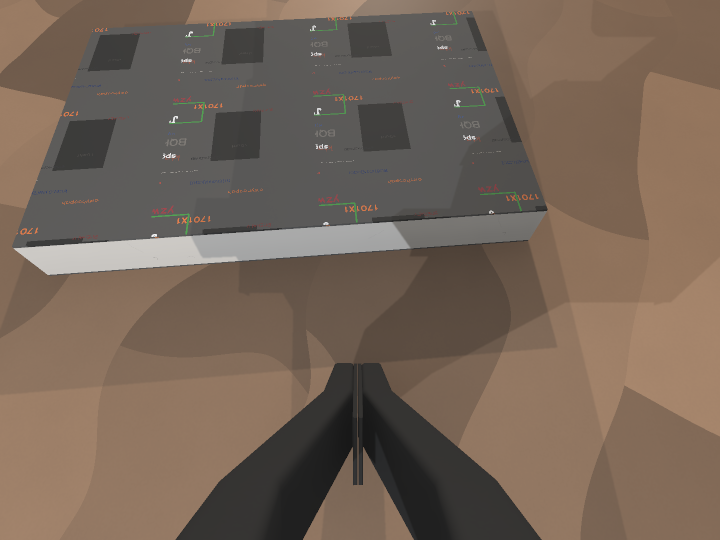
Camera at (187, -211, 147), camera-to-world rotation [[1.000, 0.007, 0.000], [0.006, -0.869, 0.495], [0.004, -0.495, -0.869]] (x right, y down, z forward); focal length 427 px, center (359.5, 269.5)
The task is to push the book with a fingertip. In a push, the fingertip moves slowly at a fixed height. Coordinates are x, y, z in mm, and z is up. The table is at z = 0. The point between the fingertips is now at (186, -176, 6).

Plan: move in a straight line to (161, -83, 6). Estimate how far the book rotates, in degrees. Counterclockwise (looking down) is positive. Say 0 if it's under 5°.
0

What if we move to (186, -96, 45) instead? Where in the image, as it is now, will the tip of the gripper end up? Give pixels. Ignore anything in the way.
(359, 125)

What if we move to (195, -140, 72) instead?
(395, 164)

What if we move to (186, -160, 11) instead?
(358, 338)
